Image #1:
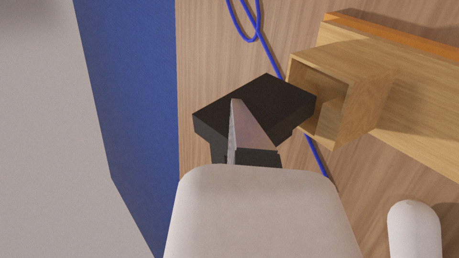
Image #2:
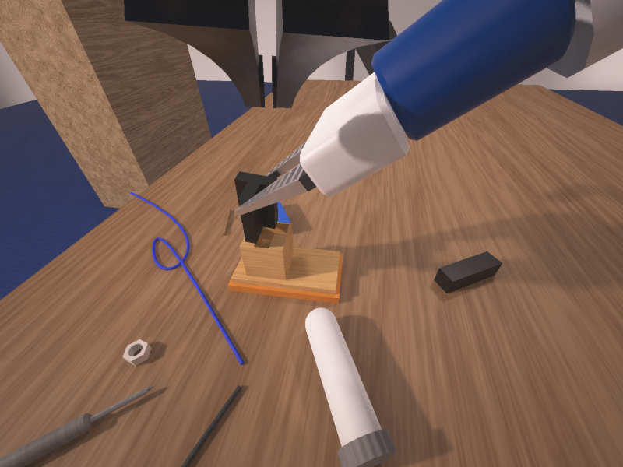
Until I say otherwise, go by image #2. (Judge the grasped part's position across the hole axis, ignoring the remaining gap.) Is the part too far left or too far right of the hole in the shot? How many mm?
Left, 8.4 mm

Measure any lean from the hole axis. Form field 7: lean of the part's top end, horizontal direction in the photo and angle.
Right, 3°

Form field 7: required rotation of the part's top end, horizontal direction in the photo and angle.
Left, 3°

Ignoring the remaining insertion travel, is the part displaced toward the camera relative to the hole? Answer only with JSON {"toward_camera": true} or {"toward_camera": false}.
{"toward_camera": true}

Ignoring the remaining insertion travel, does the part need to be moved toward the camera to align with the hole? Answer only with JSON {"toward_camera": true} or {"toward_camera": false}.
{"toward_camera": false}

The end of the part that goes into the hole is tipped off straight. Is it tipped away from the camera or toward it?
away

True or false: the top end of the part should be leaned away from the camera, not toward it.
True
